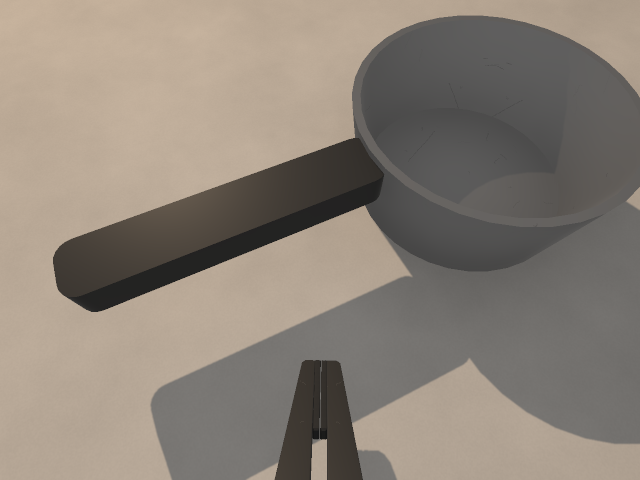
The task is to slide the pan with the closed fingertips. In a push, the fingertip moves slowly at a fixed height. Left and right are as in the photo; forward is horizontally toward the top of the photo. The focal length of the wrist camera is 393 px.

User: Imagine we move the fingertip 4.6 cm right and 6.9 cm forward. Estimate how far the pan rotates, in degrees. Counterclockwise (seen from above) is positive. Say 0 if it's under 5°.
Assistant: 0

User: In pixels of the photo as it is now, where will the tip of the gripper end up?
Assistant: (428, 199)

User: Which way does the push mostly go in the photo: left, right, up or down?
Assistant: up

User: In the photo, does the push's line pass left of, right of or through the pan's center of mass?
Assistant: Through it
